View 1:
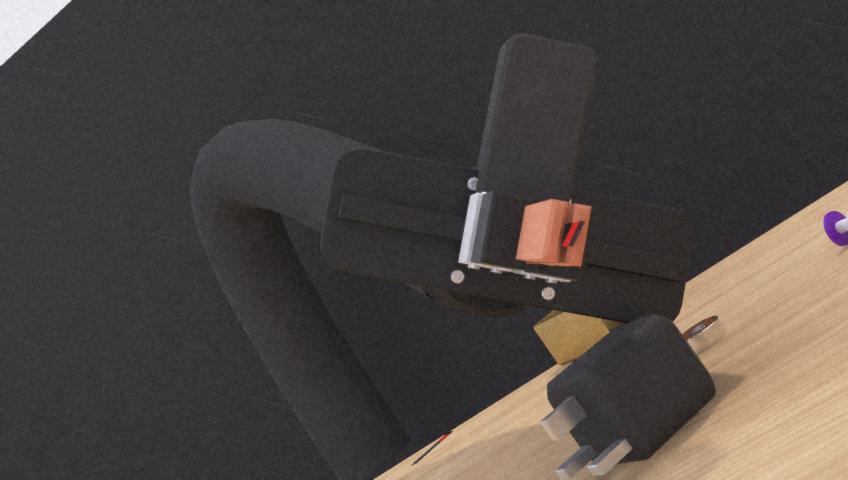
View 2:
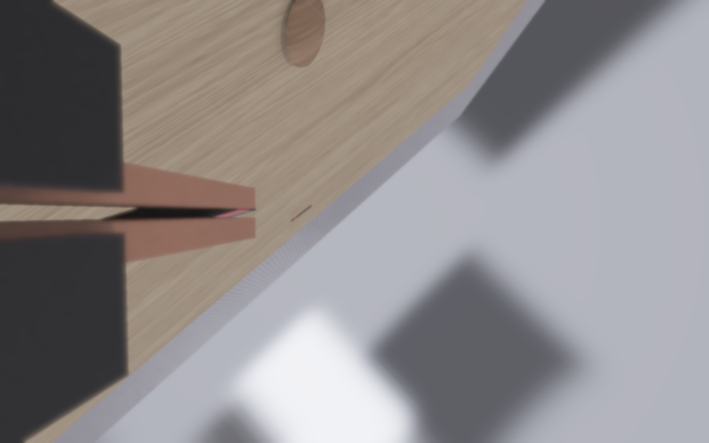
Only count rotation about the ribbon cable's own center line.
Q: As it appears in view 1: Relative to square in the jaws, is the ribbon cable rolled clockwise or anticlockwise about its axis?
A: clockwise
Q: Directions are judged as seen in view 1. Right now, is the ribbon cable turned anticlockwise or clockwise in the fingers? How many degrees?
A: clockwise, 15°
